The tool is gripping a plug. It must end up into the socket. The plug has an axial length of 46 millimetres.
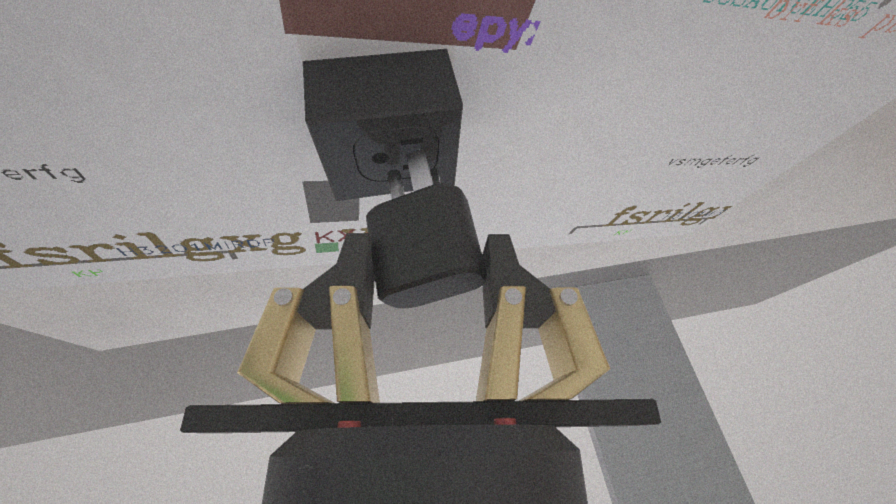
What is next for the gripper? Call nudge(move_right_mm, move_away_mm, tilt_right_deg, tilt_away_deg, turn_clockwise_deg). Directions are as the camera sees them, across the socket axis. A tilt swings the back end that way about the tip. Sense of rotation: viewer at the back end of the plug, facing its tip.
nudge(-3.1, -3.5, -1, -3, 21)
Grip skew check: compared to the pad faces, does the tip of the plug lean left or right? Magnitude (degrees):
Left, 11°
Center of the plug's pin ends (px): [408, 166]
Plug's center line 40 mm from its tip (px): [430, 273]
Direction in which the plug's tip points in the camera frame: [-0.21, -0.91, 0.37]
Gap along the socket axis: 2.4 mm
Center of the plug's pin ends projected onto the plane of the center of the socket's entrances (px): [407, 161]
